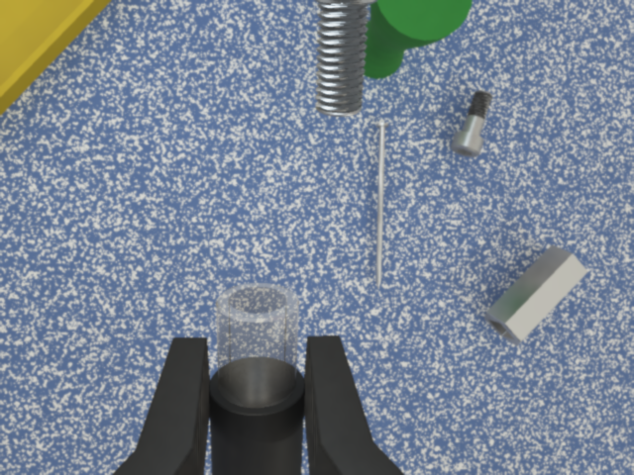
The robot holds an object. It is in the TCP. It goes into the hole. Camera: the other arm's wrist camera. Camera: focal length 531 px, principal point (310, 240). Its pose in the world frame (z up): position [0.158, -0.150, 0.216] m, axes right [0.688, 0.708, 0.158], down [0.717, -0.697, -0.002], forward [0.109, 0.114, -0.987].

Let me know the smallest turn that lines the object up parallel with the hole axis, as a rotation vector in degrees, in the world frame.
[-9, -8, -3]
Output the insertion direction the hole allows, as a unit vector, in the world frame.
[0.68, -0.64, -0.36]
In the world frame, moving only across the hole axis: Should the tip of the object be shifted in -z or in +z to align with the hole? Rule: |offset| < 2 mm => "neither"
+z
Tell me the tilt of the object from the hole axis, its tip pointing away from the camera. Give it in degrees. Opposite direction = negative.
13
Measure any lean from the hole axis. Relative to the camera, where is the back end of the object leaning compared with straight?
Toward the camera
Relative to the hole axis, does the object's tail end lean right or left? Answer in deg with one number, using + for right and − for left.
-1
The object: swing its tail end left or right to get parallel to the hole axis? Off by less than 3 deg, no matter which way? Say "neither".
neither
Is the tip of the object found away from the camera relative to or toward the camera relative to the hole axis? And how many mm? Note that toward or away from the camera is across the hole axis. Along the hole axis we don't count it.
Away, 18 mm
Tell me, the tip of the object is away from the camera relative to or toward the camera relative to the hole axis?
Away
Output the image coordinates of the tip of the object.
(338, 109)
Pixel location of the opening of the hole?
(257, 299)
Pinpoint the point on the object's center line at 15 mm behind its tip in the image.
(343, 13)
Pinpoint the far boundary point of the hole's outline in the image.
(260, 286)
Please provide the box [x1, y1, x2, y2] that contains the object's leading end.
[315, 101, 361, 117]
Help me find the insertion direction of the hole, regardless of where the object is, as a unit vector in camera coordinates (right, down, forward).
[-0.04, 0.93, 0.36]
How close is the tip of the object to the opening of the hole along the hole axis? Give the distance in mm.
27 mm
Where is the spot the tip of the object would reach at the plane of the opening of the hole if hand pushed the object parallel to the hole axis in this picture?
(330, 255)
